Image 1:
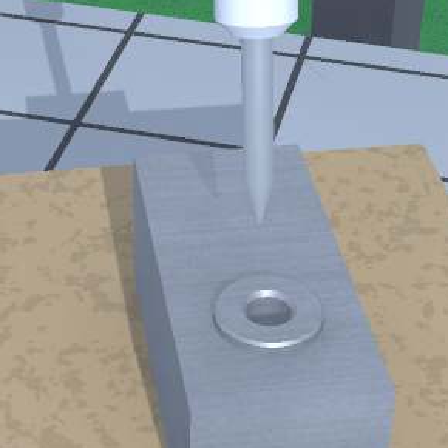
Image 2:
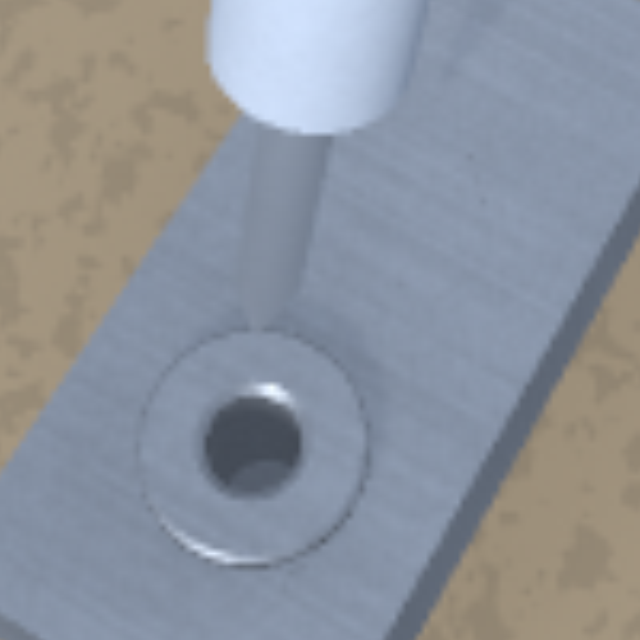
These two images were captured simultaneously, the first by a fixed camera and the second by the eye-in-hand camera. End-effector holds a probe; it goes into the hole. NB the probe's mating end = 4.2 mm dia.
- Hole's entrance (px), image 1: (269, 307)
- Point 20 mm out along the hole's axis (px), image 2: (234, 352)
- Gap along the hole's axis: 1.22 cm
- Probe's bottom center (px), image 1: (259, 222)
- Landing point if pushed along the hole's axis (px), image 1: (255, 292)
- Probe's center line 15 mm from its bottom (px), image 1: (257, 115)
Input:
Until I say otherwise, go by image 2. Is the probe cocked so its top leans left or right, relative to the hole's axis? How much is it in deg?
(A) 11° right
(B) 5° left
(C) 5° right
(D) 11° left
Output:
A
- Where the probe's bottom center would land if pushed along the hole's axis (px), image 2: (266, 384)
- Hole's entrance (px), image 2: (252, 440)
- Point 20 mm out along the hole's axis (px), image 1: (276, 189)
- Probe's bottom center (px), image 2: (257, 330)
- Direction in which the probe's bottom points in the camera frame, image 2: [-0.16, 0.69, 0.70]
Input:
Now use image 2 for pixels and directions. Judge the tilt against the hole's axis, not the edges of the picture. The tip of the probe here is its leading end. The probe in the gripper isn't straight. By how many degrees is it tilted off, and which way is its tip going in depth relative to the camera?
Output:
12°, tip toward the camera
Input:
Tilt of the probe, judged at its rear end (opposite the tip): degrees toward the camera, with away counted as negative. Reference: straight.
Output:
-12°
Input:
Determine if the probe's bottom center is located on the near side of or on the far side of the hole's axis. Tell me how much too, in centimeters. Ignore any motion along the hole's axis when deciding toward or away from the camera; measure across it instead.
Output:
0.34 cm to the far side
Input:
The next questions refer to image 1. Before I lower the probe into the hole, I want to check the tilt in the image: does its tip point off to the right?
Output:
Yes
